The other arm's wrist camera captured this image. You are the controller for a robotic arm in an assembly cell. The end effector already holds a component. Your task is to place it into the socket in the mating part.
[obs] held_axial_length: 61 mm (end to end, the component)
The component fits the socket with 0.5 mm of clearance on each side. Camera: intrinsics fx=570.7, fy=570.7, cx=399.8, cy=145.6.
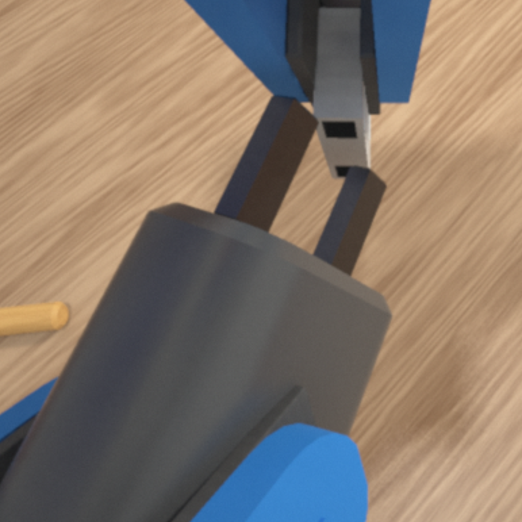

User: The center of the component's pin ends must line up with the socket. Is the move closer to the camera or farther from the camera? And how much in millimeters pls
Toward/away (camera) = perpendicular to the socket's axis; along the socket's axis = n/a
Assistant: farther, 12 mm
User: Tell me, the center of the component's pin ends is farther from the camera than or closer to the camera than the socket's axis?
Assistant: closer
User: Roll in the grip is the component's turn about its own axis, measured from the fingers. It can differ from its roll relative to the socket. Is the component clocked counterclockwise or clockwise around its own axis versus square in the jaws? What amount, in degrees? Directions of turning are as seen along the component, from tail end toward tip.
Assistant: clockwise, 2.1°
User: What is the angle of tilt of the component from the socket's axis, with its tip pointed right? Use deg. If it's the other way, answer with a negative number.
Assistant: 20.7
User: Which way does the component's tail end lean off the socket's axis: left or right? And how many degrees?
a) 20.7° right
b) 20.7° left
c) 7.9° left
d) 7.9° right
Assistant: b
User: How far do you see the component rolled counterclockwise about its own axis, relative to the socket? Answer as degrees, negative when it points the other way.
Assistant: 27.0
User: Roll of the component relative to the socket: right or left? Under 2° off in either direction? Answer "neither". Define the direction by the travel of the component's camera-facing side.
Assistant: left
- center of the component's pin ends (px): x=337, y=143
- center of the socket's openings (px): x=345, y=153
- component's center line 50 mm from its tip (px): x=179, y=500
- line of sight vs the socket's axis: 71.1°
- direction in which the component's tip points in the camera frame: [0.35, -0.88, 0.32]
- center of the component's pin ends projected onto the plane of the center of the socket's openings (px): x=338, y=126
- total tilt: 20.8°
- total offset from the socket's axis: 13 mm
